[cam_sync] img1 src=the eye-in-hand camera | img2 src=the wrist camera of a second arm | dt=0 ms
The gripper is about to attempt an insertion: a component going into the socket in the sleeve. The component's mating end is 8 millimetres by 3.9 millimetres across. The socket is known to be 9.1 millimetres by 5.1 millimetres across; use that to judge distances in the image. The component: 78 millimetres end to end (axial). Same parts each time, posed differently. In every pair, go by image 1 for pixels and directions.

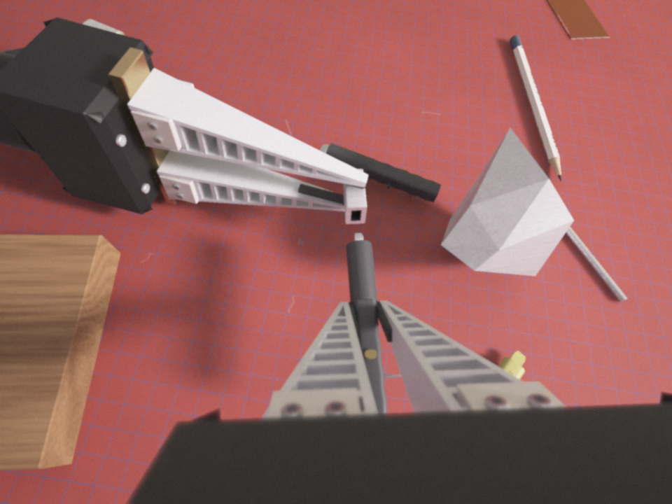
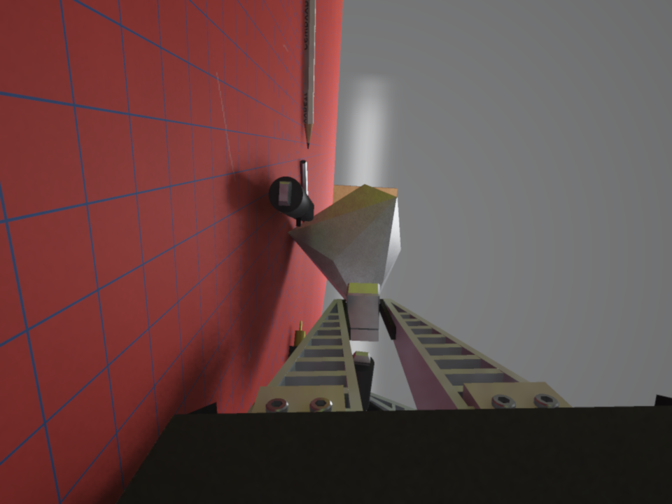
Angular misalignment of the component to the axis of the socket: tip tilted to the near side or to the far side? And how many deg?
5.0° to the near side
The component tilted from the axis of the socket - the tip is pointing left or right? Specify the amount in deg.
0.3° left
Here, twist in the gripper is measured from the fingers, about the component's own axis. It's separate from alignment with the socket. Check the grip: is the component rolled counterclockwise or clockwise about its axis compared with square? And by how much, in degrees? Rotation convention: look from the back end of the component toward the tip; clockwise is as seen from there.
0.1° clockwise
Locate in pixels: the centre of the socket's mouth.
(356, 215)
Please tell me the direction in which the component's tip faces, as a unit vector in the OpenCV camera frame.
[-0.06, -0.91, 0.41]

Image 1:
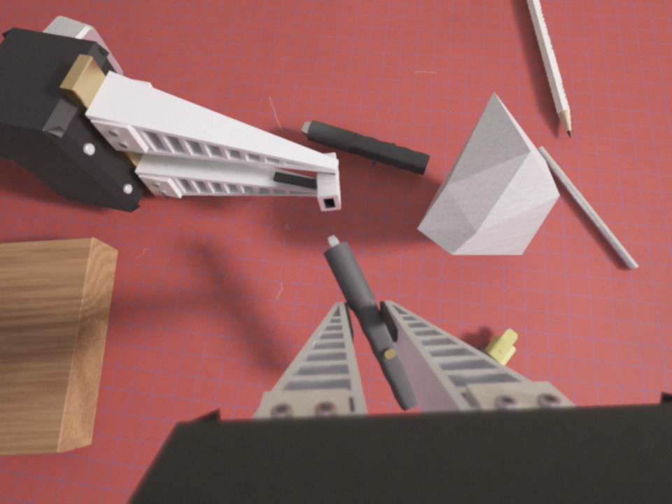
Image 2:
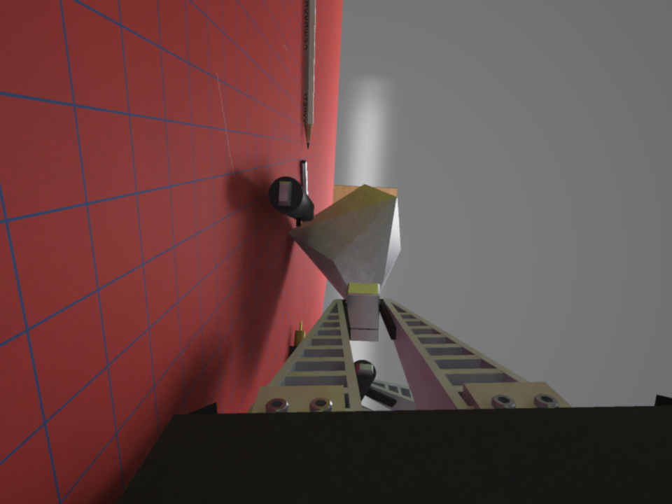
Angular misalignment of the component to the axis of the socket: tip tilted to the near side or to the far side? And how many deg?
11.3° to the near side
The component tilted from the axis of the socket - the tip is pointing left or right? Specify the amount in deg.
22.4° left
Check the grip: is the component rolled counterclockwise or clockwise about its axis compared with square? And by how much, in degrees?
2.5° clockwise
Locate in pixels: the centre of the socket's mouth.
(329, 203)
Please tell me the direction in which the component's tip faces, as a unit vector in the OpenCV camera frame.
[-0.43, -0.88, 0.18]

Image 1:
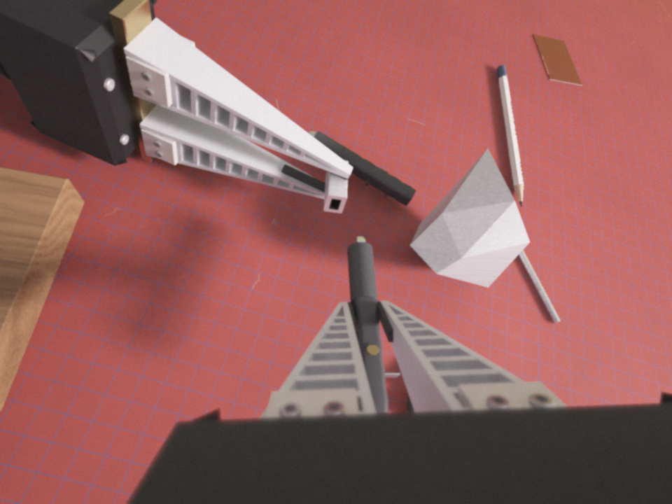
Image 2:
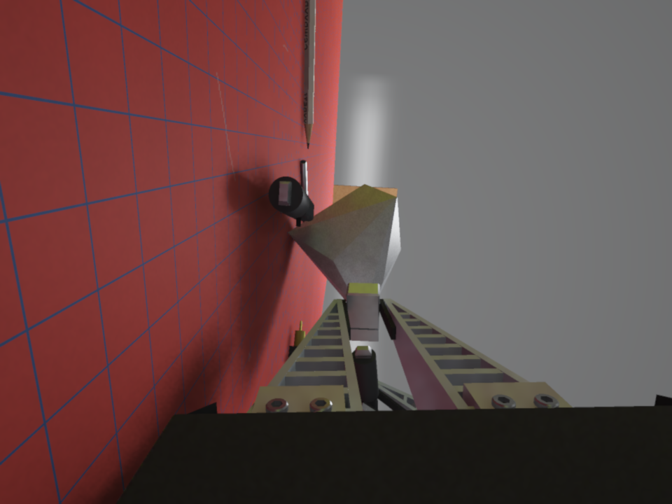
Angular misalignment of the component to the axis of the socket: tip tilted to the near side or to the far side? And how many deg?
3.3° to the far side
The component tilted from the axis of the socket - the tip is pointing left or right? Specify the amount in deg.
4.4° left
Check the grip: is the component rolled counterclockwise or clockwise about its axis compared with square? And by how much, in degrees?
10.4° clockwise
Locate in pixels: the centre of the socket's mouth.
(335, 204)
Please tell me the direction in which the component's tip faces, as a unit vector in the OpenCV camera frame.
[-0.04, -0.85, 0.52]

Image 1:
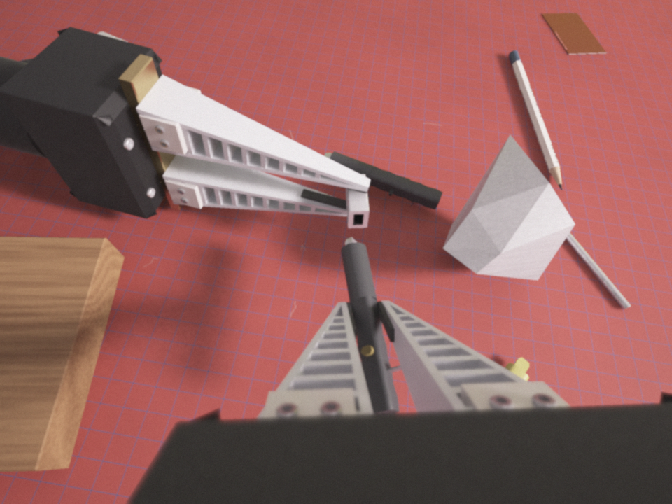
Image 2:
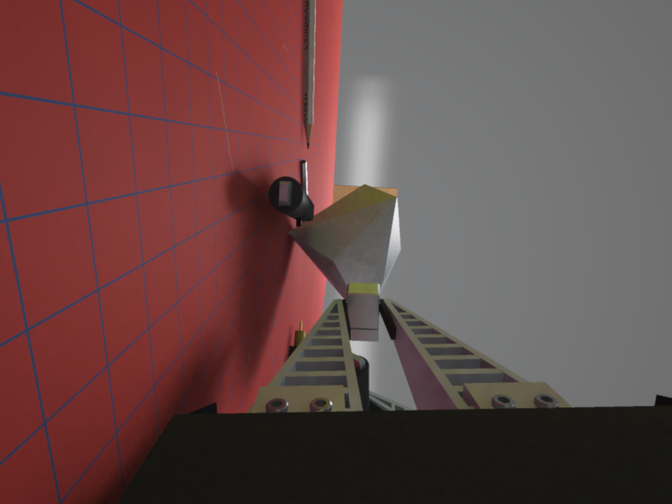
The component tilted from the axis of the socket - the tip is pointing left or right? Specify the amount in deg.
5.6° left
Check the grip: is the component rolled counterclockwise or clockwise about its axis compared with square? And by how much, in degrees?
30.3° counterclockwise
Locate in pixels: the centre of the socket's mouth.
(358, 219)
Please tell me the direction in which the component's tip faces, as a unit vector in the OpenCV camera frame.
[-0.13, -0.84, 0.53]

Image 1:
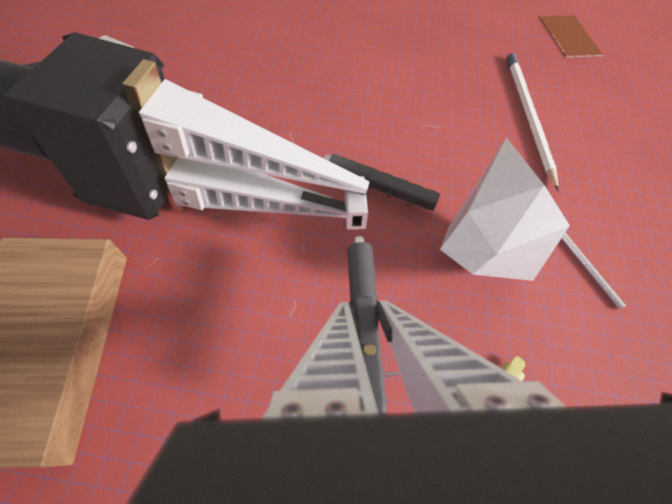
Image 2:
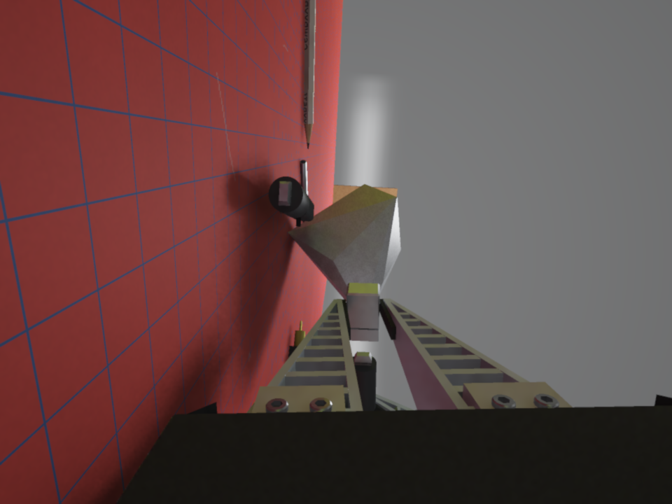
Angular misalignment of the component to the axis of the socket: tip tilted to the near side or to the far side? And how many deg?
0.0°
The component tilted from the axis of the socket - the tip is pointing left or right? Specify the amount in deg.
0.0°
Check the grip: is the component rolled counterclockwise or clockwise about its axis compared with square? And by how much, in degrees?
0.0°
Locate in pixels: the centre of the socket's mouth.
(357, 221)
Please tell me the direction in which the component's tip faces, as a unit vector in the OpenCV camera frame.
[-0.04, -0.85, 0.52]

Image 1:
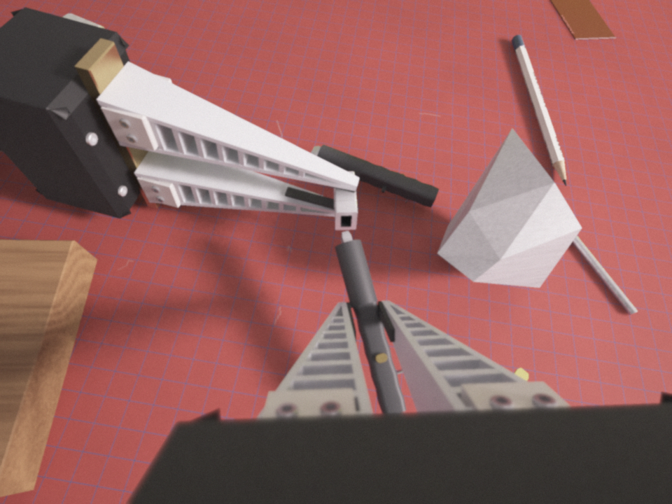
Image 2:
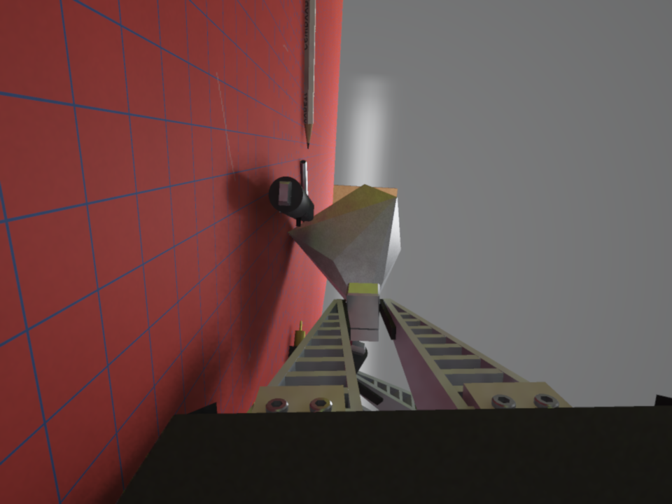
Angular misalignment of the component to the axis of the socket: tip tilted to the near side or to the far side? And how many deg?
20.4° to the near side
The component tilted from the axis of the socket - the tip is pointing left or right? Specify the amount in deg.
11.7° left
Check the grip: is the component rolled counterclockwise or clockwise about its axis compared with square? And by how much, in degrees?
2.3° clockwise
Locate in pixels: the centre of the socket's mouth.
(346, 221)
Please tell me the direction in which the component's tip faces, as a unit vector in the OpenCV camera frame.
[-0.26, -0.95, 0.17]
